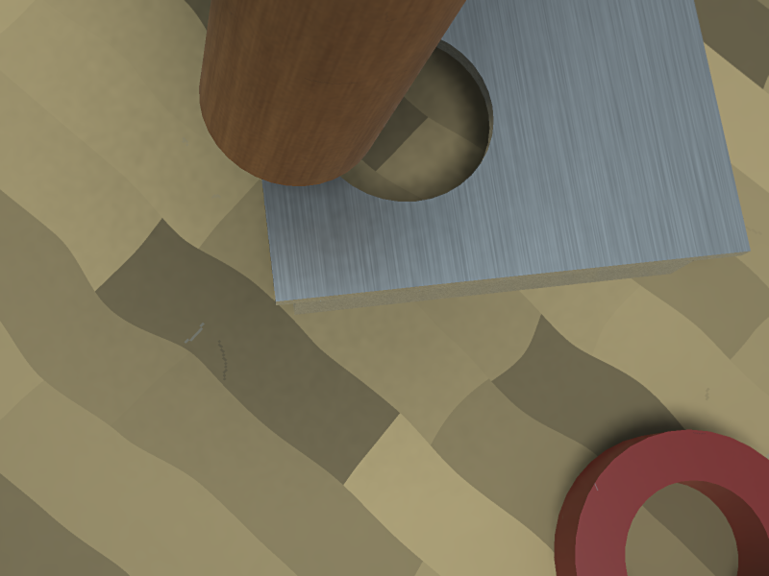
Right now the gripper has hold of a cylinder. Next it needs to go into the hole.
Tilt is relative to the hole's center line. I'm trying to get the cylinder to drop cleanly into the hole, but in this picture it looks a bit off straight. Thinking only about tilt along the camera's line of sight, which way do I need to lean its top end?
Toward the camera
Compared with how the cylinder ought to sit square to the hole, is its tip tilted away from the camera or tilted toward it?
Toward it
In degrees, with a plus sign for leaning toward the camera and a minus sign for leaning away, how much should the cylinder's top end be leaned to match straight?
+2°
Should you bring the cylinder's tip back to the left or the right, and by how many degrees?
The right, 8°
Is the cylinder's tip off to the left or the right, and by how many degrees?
The left, 8°
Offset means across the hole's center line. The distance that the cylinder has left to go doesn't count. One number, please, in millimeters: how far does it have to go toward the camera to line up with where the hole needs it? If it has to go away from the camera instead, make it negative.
-8.2 mm
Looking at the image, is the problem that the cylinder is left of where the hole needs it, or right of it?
It's left of it.
